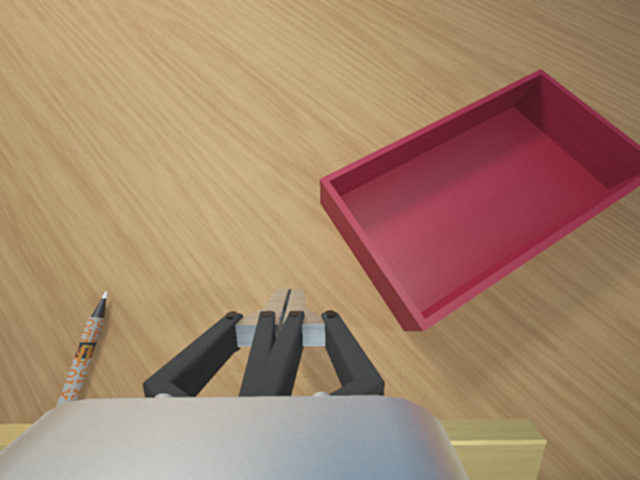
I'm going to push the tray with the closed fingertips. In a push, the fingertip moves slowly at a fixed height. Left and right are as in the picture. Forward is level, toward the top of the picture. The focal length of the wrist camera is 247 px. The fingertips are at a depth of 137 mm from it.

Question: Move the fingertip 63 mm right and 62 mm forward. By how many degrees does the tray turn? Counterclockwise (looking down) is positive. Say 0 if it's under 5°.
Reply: -8

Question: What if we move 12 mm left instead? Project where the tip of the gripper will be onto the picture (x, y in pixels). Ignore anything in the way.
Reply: (268, 297)

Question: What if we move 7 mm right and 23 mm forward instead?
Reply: (303, 258)
